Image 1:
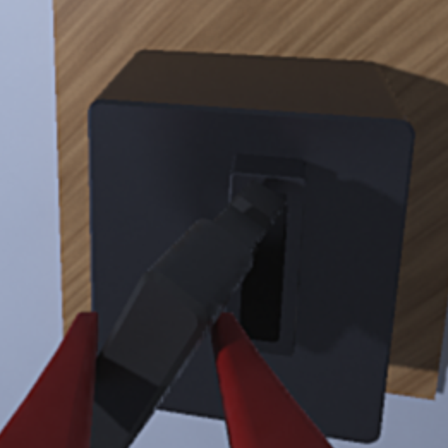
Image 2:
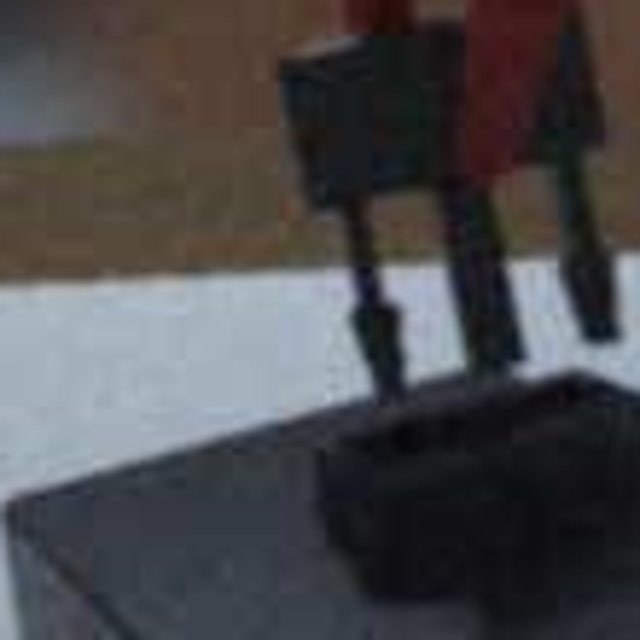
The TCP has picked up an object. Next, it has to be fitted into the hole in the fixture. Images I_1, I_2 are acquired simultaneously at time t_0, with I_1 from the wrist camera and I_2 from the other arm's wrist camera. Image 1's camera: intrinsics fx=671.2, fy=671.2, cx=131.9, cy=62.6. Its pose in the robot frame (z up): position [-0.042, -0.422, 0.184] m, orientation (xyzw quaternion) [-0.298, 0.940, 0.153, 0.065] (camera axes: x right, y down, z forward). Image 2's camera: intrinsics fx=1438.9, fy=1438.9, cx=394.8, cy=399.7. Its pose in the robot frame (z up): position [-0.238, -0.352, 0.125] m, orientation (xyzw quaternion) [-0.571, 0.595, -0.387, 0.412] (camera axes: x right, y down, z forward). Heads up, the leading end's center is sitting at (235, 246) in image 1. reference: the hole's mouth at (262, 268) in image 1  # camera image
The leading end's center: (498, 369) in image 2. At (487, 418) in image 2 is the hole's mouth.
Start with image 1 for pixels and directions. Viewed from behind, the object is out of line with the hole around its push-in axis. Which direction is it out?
Clockwise

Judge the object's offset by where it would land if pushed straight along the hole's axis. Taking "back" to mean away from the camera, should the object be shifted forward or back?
back

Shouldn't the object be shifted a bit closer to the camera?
No

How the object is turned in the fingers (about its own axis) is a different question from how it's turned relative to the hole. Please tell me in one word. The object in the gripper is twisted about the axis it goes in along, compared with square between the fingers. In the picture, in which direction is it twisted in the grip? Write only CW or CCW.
CW

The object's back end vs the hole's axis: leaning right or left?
Left

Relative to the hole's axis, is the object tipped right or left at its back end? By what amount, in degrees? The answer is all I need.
18° left

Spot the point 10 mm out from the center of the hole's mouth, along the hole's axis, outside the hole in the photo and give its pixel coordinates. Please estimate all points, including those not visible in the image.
(261, 297)

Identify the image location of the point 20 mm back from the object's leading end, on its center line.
(190, 300)

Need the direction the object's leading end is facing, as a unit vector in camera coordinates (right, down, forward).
[0.50, -0.23, 0.83]

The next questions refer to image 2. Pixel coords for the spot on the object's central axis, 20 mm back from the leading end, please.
(461, 205)

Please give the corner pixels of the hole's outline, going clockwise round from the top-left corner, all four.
(346, 444), (573, 375), (619, 393), (387, 467)

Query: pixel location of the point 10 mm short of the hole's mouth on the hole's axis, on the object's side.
(484, 336)

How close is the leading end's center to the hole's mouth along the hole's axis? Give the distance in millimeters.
3.2 mm

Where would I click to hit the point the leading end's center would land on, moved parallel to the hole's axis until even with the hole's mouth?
(498, 393)

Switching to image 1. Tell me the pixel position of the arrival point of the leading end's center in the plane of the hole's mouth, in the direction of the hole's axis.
(236, 238)

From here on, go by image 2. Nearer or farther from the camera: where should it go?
nearer

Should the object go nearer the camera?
Yes
